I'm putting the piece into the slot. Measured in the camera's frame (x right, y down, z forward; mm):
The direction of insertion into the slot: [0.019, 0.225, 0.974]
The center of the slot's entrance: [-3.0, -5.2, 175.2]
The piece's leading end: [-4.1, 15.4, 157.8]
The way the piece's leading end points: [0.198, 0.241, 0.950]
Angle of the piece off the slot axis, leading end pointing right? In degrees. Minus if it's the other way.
+10.3
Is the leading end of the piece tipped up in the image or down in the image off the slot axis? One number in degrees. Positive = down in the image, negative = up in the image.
+1.2
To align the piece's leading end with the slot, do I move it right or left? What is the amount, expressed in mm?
Right, 0.8 mm
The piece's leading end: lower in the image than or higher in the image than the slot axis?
Lower
